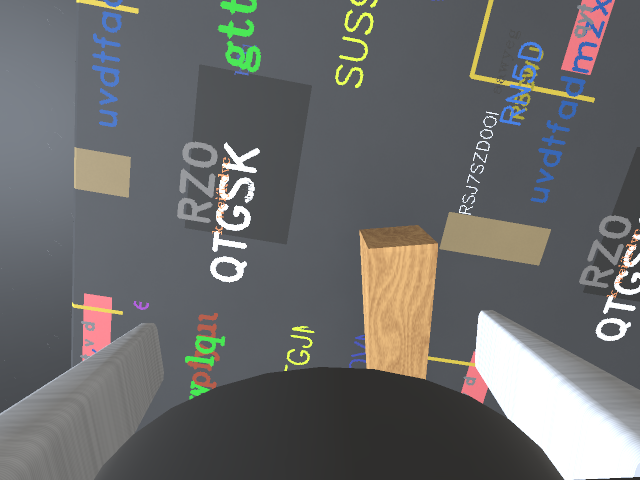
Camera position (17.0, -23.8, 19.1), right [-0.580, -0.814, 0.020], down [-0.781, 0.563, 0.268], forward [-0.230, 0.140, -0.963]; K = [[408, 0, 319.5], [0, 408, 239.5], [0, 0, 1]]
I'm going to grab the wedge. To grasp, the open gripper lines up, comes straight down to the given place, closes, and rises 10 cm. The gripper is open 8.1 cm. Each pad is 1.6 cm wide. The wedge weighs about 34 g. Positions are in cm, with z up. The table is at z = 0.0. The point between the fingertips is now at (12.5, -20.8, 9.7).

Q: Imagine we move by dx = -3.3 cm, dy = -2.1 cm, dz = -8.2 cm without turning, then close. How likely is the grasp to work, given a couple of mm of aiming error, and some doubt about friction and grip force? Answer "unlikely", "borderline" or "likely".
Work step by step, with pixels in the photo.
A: Open fingertips: (307, 282) and (481, 276)
Their height above the table: 1.5 cm
Way in: clear.
The fingers overlap it by 1.5 cm from their tips.
Width at the pads: 2.8 cm
Once gripped, the pads press on it head-on.
Weight: about 34 g
Center of mass: (395, 313), 1.9 cm horizontally from the middle of where it's gripped
The pads can hold that.
Answer: likely
